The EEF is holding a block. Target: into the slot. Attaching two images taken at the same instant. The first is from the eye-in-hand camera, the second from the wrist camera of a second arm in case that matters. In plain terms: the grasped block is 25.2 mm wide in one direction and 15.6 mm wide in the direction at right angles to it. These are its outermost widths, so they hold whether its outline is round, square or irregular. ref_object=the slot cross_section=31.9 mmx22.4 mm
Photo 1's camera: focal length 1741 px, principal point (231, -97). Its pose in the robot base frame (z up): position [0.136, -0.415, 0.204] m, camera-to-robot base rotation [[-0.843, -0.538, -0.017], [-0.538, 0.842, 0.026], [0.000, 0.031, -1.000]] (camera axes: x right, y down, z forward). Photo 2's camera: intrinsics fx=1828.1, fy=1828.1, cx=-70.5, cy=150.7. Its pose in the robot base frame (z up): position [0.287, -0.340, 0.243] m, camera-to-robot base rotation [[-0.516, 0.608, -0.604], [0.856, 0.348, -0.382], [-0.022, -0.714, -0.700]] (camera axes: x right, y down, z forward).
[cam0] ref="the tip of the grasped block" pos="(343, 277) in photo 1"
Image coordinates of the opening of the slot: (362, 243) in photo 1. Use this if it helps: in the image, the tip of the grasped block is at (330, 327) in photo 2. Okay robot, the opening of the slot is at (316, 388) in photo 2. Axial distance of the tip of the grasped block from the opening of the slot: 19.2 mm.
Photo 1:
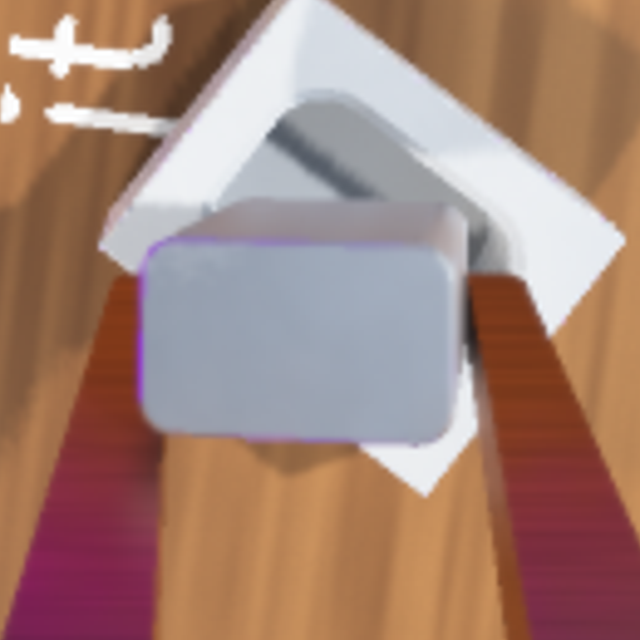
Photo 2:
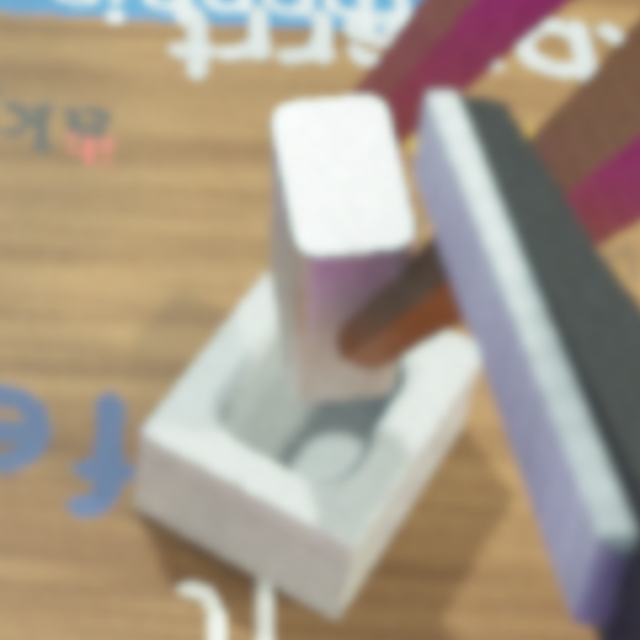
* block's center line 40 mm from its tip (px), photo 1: (295, 339)
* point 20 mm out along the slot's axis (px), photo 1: (377, 288)
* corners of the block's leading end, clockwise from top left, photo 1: (227, 201), (463, 206), (464, 355), (225, 346)
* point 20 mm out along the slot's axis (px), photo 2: (332, 307)
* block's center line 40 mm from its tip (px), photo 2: (341, 177)
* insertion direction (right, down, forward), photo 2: [0.02, 0.71, 0.70]
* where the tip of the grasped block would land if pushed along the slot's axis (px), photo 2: (314, 405)
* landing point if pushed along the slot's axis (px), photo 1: (332, 235)
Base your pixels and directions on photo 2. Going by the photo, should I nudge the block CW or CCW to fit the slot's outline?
Nudge it 37.6° CW.
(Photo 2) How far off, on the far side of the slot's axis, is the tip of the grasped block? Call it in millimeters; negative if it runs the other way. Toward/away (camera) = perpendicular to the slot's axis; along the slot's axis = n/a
-3.5
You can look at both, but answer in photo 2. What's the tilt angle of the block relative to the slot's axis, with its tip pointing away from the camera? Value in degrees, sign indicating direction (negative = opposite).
10.9
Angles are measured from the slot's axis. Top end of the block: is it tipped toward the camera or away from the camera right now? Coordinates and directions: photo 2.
toward
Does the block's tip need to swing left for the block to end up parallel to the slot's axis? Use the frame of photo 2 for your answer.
yes
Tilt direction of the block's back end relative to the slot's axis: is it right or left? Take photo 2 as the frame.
left
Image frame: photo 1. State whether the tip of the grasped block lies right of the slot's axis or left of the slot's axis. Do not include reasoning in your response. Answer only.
left
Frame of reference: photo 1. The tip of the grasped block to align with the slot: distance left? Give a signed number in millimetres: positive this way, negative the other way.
-3.4
